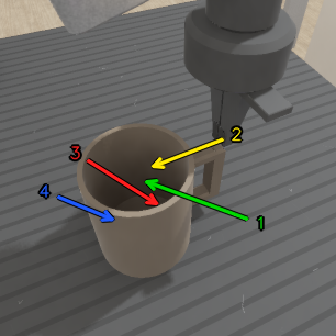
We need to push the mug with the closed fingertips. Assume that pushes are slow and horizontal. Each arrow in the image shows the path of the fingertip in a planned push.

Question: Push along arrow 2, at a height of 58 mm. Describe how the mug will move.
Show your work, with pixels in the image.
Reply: The push goes from (222, 139) to (153, 166).
In the image, it goes mostly left.
The center of mass is at (149, 203). Projected to the push's height, it's at (148, 188).
The push's line passes above the center of mass.
Pushing left, above the center of mass, turns it counterclockwise.
Answer: It slides, and turns counterclockwise by about 5° (seen from above).
